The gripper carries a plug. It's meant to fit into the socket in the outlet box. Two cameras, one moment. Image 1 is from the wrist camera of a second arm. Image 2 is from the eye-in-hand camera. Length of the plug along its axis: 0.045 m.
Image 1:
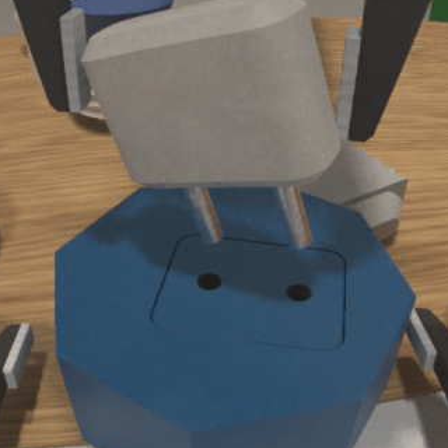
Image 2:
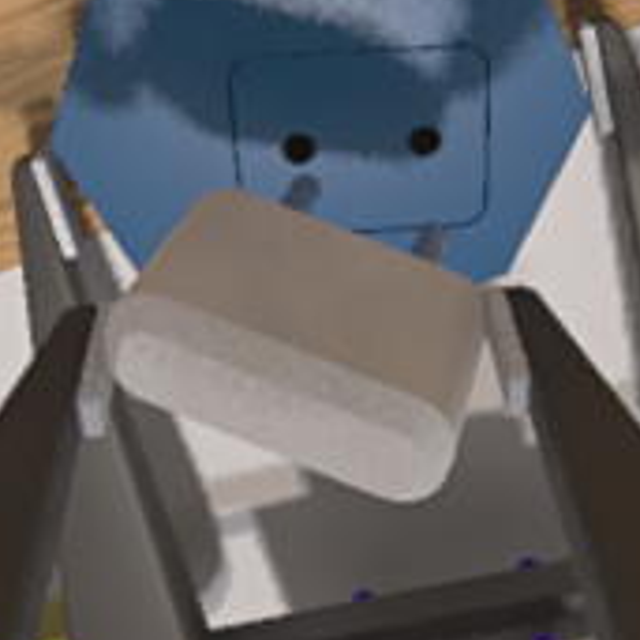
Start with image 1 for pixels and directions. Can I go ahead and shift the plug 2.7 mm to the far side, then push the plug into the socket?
No. Tilt the plug's back end 18.3° right and 3.4° to the near side, pivoting on its tip. Roll it 17.3° counterclockwise, as seen from its back end. Then make that move, and push it straight in.

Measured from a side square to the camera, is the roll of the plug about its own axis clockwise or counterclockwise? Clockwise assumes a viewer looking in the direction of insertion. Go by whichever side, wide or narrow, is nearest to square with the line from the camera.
Clockwise

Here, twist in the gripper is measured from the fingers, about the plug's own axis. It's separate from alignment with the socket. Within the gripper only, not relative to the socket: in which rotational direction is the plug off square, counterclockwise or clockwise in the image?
Clockwise
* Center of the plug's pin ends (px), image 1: (255, 241)
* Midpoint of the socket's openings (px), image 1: (253, 287)
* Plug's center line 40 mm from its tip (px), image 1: (188, 42)
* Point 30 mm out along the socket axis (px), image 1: (261, 163)
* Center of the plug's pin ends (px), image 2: (370, 209)
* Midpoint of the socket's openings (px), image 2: (362, 145)
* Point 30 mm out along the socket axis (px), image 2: (378, 254)
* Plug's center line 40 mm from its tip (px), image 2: (280, 385)
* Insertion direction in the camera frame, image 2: [-0.06, -0.48, 0.88]
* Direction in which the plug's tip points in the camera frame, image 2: [0.26, -0.45, 0.86]
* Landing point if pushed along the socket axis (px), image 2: (363, 161)
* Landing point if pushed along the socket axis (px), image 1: (252, 296)

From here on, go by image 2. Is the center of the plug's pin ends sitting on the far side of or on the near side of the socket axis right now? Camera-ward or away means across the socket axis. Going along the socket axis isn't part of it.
Far side

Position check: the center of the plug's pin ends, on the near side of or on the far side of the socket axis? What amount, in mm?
Far side, 2.7 mm
